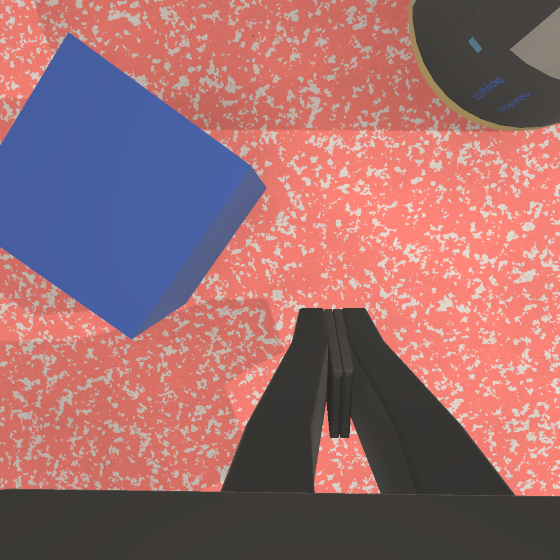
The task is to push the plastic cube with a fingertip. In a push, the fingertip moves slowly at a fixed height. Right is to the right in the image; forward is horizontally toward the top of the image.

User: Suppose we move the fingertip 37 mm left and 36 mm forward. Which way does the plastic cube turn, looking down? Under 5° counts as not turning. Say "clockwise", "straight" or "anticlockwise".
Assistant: anticlockwise

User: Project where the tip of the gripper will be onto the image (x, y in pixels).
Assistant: (201, 211)

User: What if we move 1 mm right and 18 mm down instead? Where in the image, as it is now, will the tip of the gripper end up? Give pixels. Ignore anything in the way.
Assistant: (329, 324)
